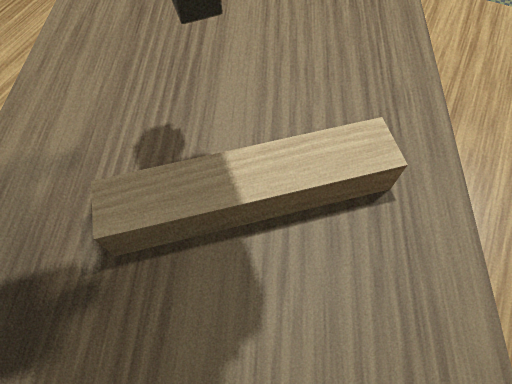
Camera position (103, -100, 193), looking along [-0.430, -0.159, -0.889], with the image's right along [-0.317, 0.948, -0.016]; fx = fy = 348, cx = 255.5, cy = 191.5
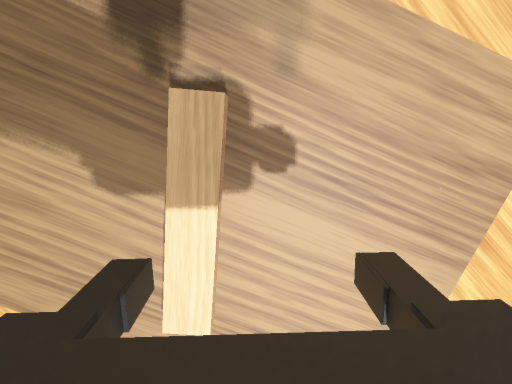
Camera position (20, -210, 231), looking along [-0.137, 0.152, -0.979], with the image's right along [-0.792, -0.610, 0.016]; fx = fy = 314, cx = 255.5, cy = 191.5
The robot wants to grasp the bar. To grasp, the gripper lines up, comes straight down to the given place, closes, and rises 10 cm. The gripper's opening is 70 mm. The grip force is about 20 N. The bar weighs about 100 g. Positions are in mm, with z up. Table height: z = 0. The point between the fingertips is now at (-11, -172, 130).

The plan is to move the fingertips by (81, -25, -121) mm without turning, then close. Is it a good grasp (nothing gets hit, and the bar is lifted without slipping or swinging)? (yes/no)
yes
